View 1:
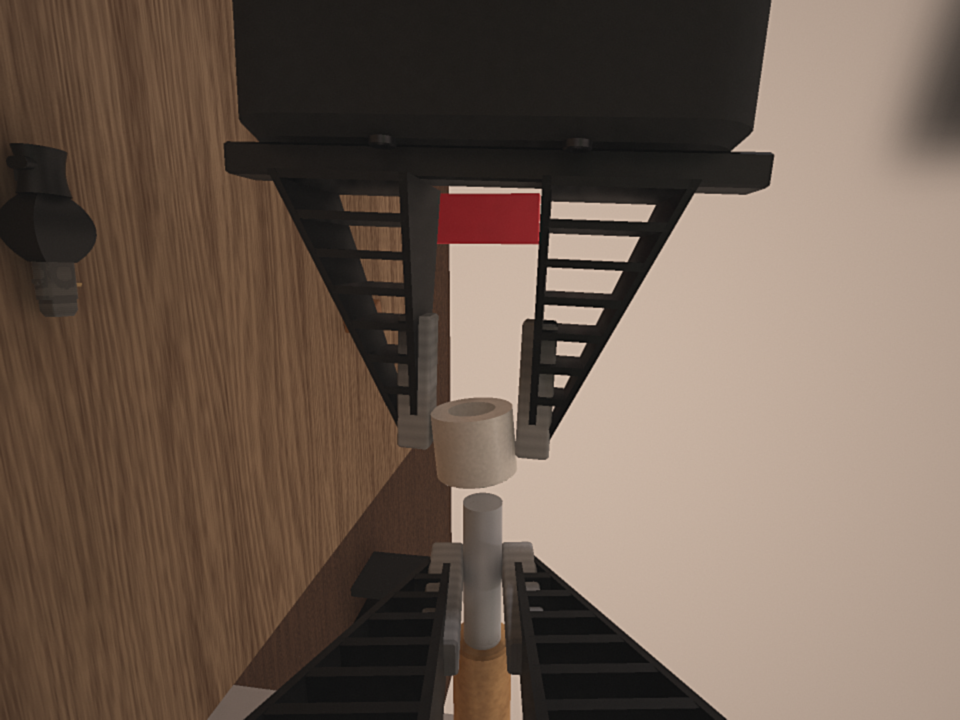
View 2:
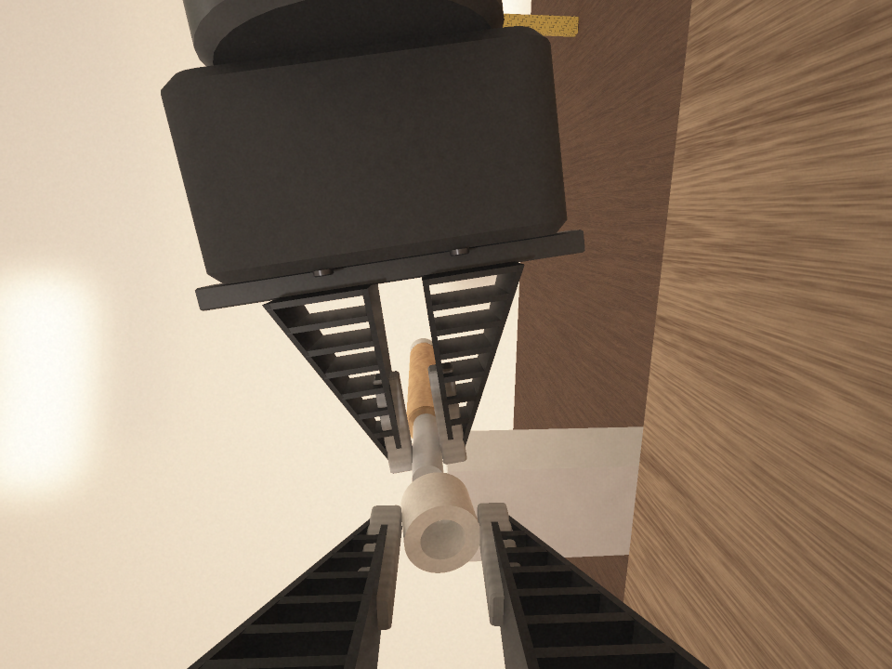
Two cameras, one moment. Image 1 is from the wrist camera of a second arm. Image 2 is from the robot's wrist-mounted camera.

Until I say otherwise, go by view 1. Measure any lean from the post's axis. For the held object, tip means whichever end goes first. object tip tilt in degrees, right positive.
5.1
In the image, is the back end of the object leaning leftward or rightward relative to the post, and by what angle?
Leftward, 5.1°
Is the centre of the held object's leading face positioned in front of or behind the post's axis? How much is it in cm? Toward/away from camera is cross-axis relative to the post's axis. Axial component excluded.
0.33 cm behind
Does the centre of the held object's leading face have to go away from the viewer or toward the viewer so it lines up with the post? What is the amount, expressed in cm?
0.33 cm toward
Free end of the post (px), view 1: (482, 501)
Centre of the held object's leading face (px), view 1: (477, 471)
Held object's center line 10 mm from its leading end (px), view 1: (473, 427)
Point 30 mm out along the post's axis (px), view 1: (483, 364)
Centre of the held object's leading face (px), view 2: (435, 502)
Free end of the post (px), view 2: (428, 480)
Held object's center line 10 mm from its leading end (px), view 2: (440, 528)
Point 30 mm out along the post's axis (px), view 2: (431, 562)
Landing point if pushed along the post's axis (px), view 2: (434, 490)
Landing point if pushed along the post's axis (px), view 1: (477, 494)
